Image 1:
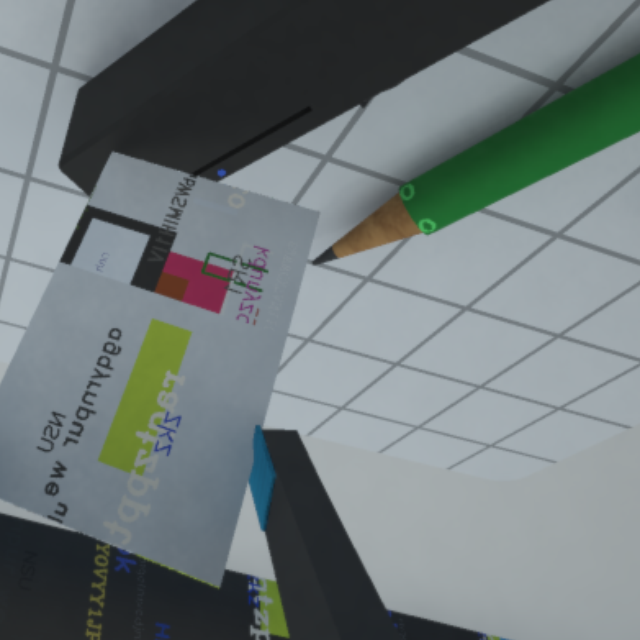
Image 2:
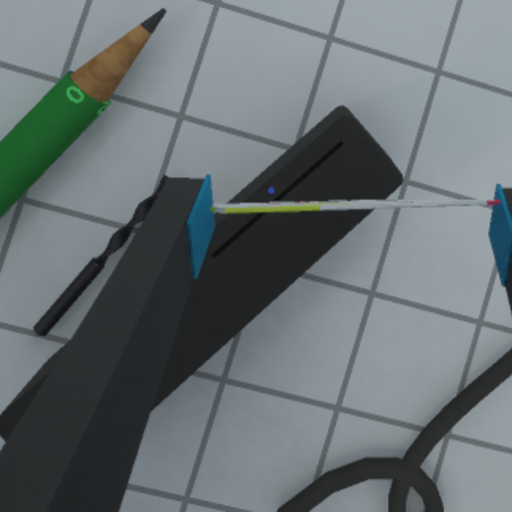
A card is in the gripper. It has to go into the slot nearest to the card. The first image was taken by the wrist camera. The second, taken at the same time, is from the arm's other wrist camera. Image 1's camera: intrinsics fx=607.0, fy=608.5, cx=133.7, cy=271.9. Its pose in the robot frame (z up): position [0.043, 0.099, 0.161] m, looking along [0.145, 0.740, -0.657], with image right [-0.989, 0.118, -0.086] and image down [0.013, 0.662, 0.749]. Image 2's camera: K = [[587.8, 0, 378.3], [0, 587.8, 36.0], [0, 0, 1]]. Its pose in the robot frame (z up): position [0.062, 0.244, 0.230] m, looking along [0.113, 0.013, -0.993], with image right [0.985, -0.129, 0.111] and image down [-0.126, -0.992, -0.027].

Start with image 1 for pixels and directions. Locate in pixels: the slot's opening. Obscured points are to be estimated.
[213, 163]
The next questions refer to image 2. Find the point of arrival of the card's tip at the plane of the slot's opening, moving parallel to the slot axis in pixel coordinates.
[279, 198]
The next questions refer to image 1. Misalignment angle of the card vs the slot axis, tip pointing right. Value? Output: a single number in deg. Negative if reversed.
16.6
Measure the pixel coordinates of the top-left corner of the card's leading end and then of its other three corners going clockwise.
[117, 152], [314, 209], [313, 211], [117, 154]
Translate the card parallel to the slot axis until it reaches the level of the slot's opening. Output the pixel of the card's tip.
[213, 163]
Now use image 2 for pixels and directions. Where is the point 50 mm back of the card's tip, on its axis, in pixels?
[322, 204]
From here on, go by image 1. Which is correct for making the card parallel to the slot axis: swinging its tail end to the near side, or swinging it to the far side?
near side
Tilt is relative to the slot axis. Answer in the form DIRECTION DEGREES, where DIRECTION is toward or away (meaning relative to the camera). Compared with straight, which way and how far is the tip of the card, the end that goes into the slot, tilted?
toward 11.8
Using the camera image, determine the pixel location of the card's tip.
[213, 181]
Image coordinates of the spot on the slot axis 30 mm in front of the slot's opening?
[213, 247]
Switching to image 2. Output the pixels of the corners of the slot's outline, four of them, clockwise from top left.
[213, 253], [339, 141], [342, 145], [216, 256]
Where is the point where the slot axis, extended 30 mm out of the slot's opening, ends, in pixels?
[272, 225]
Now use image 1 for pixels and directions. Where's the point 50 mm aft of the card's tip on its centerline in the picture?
[145, 361]
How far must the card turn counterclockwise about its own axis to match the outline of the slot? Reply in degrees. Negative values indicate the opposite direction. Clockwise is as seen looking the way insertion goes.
42.9
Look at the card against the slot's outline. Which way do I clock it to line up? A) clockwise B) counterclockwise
B
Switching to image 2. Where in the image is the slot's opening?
[278, 198]
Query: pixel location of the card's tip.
[277, 203]
